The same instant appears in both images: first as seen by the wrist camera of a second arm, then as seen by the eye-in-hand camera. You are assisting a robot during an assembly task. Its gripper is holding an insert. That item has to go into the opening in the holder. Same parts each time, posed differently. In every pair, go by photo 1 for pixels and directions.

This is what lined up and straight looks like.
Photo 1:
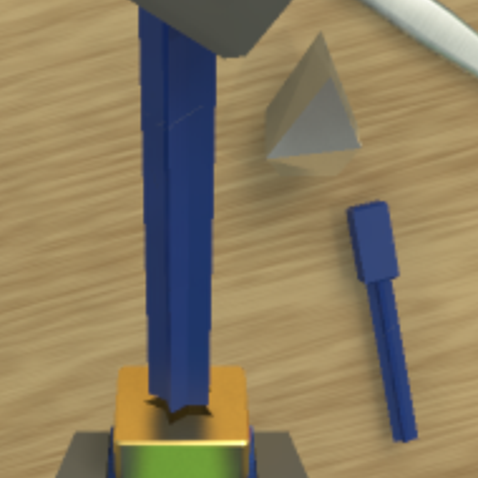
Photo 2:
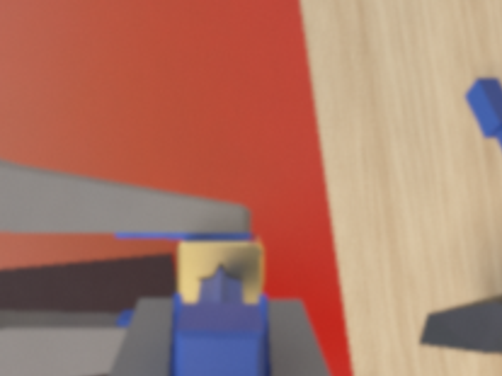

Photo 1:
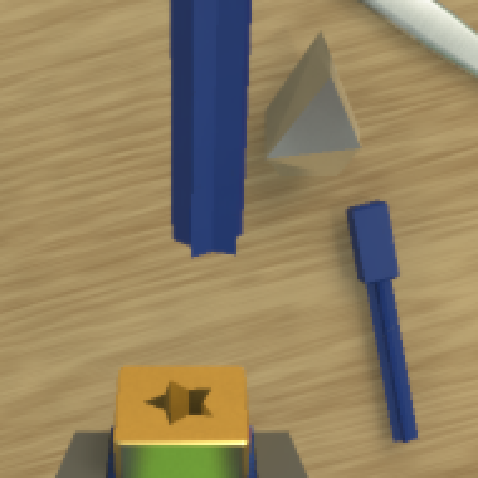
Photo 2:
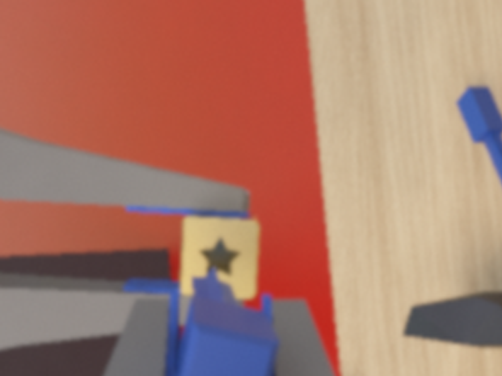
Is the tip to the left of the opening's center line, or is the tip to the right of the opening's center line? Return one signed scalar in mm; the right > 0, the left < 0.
+3.5
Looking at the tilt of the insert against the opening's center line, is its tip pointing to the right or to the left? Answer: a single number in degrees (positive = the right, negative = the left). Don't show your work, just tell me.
+0.1
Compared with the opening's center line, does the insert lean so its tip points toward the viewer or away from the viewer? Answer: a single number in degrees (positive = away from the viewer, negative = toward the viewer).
-2.2
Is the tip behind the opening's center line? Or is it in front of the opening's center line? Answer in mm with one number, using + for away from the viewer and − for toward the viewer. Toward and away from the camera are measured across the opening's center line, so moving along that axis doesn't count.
-1.9
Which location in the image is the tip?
(209, 242)
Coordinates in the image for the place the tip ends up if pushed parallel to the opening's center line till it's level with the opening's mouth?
(205, 410)

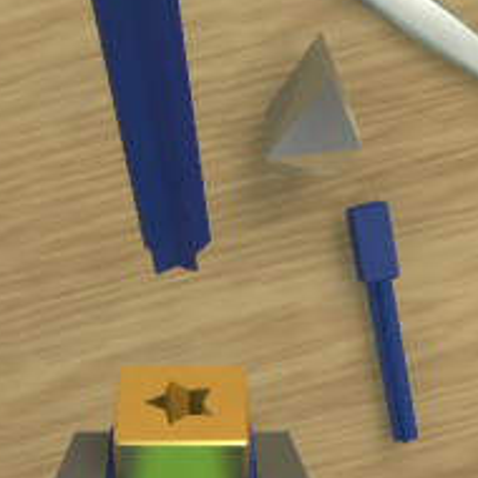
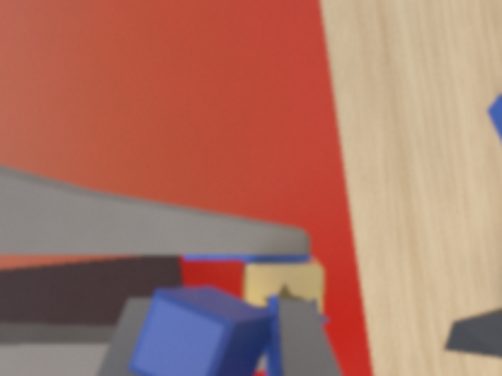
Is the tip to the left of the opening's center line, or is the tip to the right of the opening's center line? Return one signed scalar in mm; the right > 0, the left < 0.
-0.6
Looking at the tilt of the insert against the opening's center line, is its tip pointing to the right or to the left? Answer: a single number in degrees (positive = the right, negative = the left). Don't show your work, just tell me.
+6.9
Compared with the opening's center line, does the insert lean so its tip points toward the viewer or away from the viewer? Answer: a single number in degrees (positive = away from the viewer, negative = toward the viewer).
+17.2
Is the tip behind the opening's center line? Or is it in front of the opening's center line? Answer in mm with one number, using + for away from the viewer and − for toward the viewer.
+4.2
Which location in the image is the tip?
(177, 252)
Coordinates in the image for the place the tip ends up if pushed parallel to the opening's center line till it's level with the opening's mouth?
(177, 384)

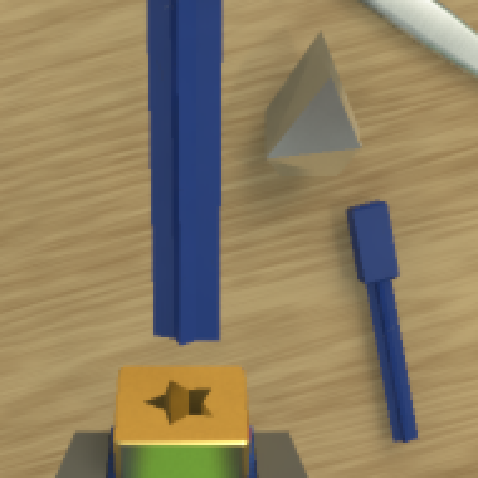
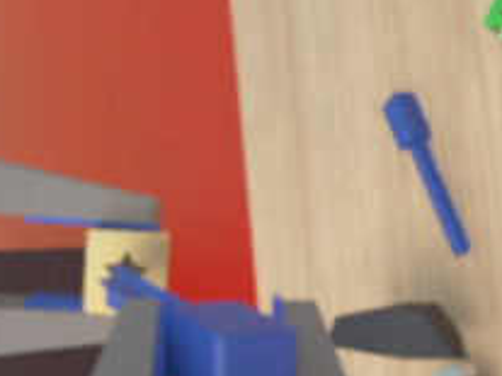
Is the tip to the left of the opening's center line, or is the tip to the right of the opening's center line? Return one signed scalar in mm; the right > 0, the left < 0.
+1.0
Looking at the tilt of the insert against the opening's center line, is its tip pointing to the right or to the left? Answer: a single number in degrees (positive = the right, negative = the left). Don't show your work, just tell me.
+0.6
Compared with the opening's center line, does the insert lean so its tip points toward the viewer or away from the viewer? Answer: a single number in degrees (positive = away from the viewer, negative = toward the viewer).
-15.1
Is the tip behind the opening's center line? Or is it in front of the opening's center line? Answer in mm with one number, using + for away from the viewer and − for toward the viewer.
-1.6
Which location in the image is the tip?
(189, 334)
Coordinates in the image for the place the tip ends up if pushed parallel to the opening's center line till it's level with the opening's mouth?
(188, 408)
